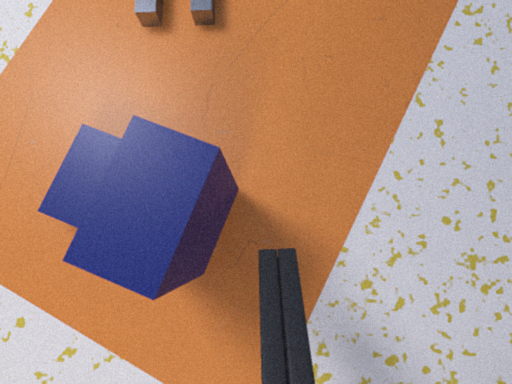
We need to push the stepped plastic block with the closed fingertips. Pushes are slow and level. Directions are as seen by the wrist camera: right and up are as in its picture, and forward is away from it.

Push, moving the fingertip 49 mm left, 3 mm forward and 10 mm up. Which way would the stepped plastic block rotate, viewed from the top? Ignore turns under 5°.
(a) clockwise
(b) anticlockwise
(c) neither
a
